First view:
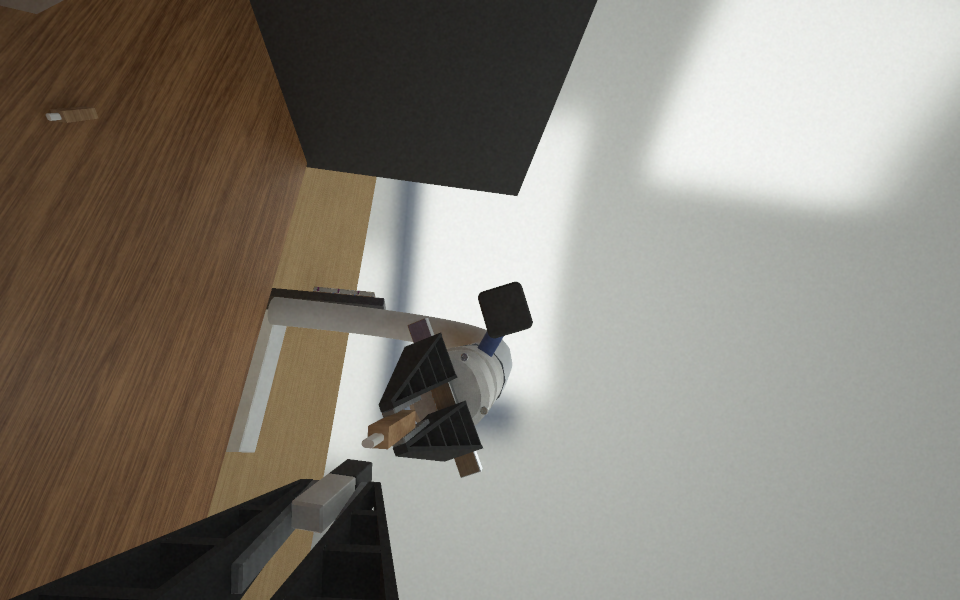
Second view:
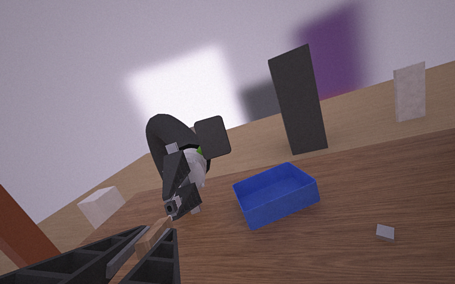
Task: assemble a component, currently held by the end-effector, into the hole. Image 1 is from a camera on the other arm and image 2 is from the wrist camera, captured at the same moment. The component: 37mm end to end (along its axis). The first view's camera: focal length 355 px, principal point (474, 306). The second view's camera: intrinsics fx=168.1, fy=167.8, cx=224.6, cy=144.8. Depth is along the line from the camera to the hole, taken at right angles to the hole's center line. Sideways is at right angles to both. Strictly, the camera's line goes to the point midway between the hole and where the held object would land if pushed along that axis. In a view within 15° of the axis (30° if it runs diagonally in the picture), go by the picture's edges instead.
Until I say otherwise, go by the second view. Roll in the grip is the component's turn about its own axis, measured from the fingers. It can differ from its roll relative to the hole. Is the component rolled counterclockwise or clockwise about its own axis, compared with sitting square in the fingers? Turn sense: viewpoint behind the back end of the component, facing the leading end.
counterclockwise

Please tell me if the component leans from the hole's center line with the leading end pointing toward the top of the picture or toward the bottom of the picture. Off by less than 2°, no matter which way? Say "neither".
up

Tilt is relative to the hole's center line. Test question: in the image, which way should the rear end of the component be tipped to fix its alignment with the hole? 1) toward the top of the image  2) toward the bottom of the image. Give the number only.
1

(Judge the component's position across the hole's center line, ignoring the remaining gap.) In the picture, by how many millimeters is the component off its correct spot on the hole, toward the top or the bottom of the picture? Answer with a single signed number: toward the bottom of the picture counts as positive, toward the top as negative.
+3 mm

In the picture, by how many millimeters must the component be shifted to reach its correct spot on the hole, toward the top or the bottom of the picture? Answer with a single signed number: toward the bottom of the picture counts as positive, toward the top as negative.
-3 mm

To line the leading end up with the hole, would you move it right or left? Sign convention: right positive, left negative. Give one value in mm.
-4

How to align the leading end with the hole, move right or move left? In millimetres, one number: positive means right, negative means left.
-4

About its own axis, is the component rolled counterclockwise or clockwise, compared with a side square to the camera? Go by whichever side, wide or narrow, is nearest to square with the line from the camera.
clockwise

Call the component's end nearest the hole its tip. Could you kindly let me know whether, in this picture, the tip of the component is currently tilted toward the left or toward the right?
The tip is tilted toward the right.

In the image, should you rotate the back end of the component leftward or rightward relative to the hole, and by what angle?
Rightward, 4°

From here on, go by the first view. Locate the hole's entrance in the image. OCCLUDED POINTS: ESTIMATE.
(359, 471)

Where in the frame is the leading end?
(367, 443)

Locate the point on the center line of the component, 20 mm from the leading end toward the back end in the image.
(391, 428)

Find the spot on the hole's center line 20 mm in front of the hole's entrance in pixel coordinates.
(388, 445)

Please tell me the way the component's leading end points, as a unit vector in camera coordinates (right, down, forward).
[-0.16, -0.08, -0.98]

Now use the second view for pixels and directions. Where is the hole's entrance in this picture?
(169, 208)

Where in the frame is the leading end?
(170, 218)

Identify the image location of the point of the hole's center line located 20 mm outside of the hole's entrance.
(160, 218)

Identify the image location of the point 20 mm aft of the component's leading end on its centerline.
(158, 232)

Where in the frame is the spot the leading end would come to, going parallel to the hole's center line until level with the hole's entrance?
(174, 212)

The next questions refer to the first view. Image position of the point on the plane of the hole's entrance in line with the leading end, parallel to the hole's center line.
(347, 459)

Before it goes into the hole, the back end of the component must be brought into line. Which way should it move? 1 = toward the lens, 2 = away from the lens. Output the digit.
1
